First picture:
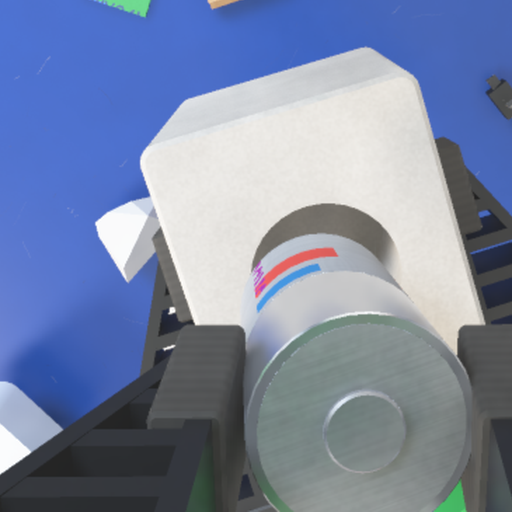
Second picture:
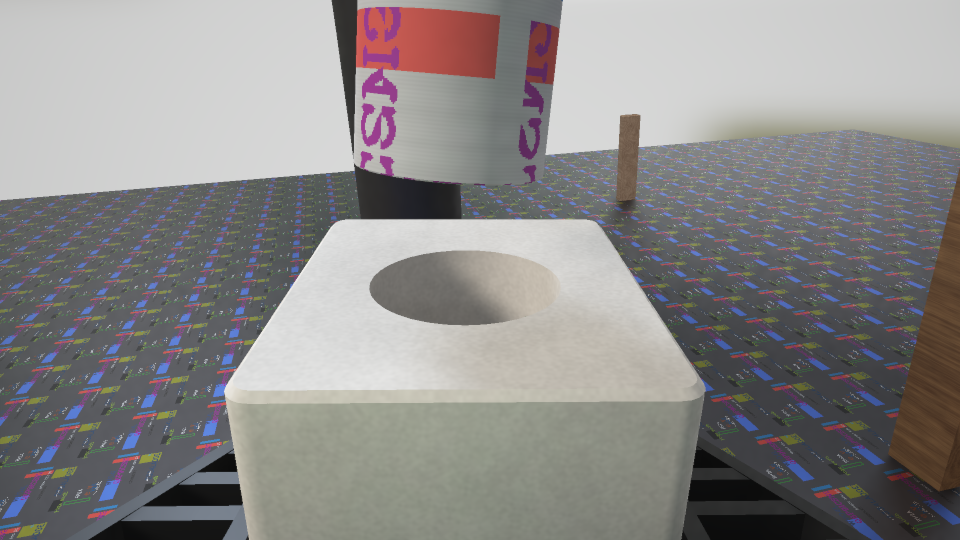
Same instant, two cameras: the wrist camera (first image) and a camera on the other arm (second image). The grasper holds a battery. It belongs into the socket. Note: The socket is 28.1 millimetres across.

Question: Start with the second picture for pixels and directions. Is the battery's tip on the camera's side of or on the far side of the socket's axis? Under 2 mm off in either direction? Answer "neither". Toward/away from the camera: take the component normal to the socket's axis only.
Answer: neither

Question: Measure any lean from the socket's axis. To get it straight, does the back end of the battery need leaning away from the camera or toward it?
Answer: Toward the camera
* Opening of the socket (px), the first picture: [326, 276]
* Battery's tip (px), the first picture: [318, 310]
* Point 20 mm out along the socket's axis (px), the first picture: [333, 316]
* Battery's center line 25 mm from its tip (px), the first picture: [336, 357]
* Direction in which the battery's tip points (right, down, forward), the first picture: [-0.16, -0.06, 0.99]
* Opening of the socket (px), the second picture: [465, 282]
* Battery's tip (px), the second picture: [449, 170]
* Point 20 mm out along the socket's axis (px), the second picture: [465, 146]
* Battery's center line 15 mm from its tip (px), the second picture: [457, 56]
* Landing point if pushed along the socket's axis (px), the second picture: [450, 281]
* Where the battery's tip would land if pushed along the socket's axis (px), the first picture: [314, 277]
